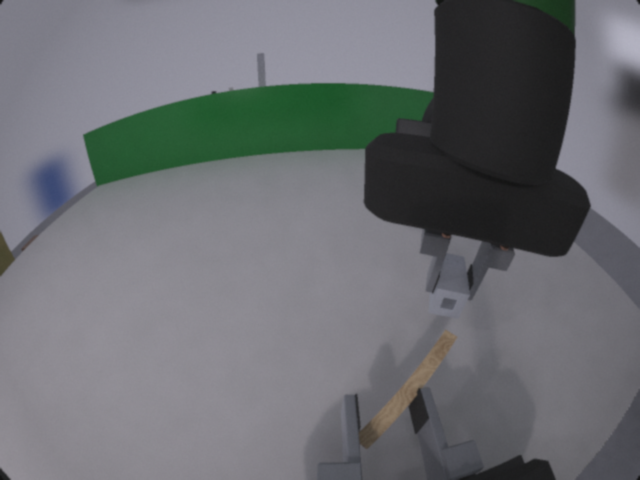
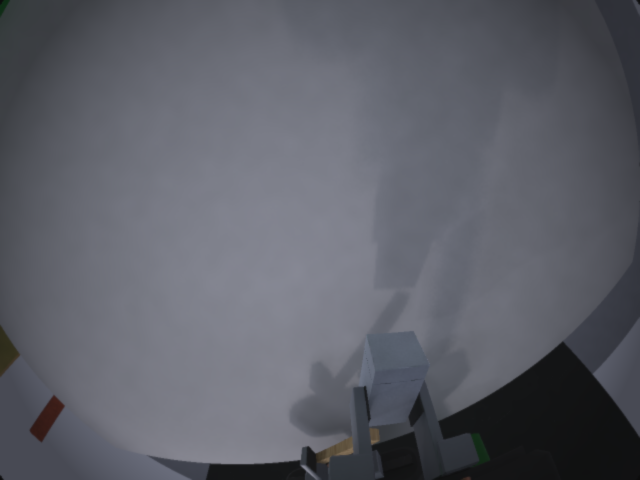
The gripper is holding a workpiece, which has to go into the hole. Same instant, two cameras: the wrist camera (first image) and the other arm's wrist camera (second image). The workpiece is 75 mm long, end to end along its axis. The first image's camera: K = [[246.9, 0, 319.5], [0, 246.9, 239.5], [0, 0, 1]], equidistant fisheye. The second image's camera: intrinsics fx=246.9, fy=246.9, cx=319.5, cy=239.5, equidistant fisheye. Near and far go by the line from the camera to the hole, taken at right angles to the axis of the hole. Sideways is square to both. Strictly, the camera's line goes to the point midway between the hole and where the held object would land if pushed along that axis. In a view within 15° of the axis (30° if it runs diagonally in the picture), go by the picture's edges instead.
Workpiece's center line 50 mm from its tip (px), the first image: (396, 406)
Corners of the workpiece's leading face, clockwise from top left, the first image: (445, 329), (457, 336), (453, 344), (441, 336)
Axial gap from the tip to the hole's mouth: 29.0 mm
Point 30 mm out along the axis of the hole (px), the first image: (447, 340)
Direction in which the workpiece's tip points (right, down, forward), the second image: [0.43, -0.80, -0.41]
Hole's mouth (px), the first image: (448, 304)
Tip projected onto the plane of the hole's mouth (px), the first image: (449, 302)
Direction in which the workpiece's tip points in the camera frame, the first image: [0.73, -0.47, 0.49]
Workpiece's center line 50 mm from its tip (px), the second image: (334, 452)
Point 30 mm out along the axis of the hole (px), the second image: (372, 432)
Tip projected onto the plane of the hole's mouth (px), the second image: (381, 410)
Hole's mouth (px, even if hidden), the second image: (380, 407)
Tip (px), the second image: (373, 434)

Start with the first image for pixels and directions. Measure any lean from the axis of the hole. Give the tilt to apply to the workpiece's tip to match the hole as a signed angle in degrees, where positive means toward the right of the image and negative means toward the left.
-27°
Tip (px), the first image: (449, 337)

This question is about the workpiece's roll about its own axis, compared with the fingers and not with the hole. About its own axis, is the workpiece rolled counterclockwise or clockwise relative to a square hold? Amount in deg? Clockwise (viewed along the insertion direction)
Counterclockwise, 10 deg

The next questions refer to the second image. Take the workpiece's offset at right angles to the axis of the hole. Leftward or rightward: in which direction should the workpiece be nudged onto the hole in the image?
Leftward
